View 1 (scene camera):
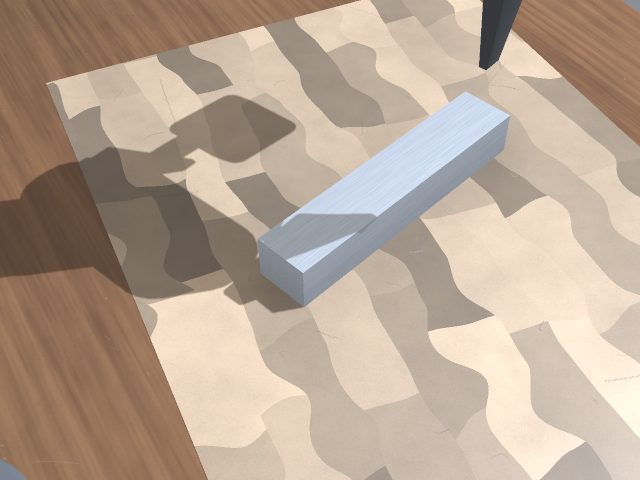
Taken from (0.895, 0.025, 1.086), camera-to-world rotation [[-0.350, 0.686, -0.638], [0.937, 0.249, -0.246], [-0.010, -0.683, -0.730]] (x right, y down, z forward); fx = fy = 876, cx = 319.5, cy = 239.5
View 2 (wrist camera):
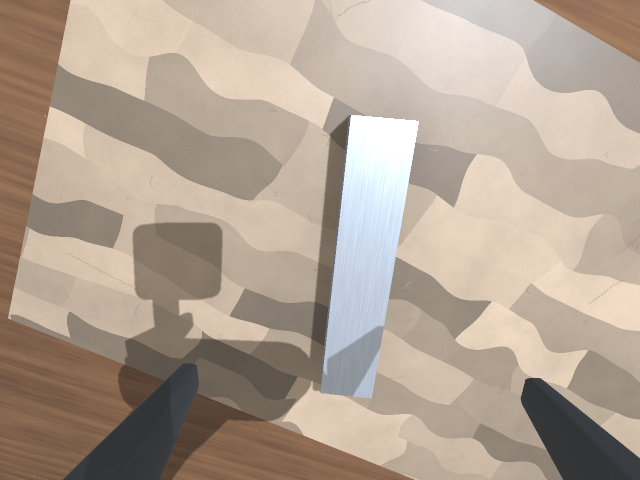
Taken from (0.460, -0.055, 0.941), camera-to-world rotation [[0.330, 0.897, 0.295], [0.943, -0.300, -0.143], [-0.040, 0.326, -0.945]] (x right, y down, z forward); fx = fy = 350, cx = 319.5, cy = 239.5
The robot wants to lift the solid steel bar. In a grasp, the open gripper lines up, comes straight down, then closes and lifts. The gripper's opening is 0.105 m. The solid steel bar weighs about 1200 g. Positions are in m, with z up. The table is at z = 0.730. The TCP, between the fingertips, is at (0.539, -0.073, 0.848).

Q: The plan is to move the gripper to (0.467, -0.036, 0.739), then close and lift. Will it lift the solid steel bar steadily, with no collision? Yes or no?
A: No

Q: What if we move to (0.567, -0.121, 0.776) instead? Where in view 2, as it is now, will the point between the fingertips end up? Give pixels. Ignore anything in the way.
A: (283, 350)

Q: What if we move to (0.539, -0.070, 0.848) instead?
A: (368, 379)

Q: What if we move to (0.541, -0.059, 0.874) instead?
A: (422, 450)

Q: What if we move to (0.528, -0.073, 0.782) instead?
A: (343, 270)

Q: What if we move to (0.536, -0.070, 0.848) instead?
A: (365, 373)

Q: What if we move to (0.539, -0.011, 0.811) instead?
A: (500, 278)

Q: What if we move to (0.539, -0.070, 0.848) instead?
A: (367, 379)

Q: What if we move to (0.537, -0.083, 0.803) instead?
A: (329, 313)
